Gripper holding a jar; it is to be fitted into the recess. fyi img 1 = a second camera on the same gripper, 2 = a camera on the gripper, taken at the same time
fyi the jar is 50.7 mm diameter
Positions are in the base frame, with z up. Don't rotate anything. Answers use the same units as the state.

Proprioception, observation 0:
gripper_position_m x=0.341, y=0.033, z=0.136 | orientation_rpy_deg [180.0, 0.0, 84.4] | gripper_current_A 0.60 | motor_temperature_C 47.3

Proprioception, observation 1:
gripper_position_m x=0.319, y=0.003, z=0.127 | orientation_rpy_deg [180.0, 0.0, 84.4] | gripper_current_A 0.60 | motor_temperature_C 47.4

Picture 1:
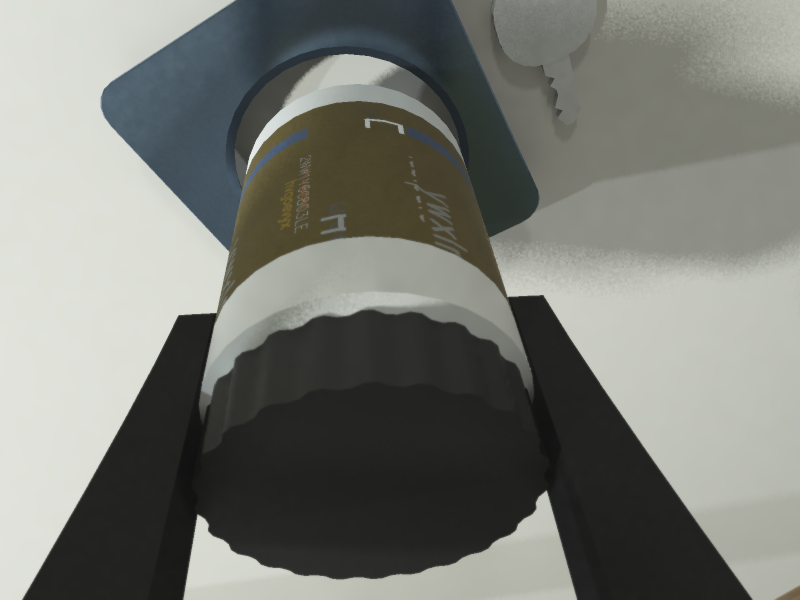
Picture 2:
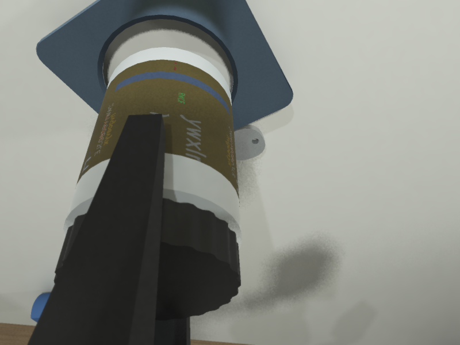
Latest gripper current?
0.60 A

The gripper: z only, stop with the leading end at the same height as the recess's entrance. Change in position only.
x=0.000, y=0.000, z=-0.010

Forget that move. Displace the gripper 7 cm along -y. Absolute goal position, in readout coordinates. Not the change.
x=0.319, y=-0.067, z=0.127

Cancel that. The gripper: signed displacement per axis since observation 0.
x=-0.022, y=-0.030, z=-0.009
